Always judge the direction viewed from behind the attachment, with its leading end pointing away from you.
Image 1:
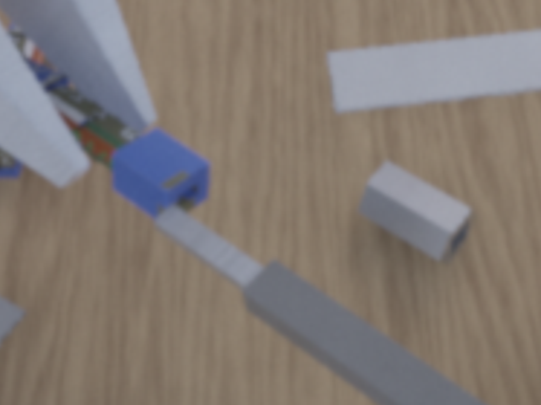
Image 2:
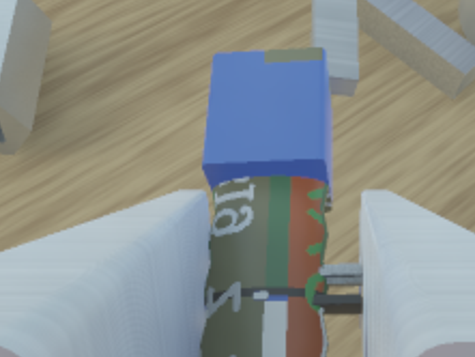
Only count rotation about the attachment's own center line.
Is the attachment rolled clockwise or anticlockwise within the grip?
anticlockwise
